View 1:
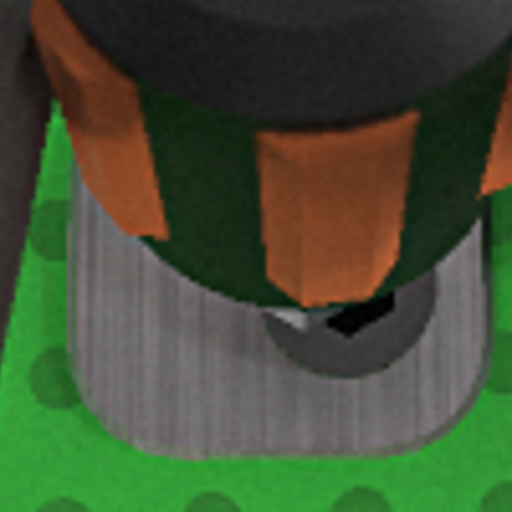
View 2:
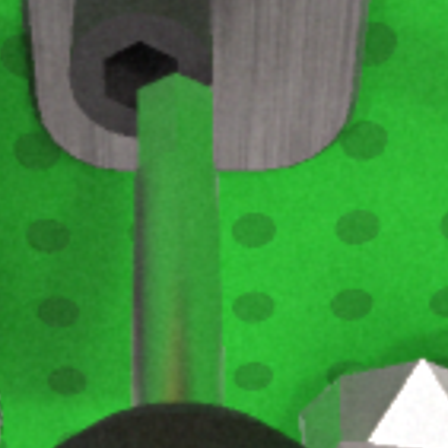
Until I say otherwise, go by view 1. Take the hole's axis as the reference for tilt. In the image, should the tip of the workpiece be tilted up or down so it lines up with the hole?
up
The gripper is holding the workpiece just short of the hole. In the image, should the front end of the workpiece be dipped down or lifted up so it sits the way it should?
up
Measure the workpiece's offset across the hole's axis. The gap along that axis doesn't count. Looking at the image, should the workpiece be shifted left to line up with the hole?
No
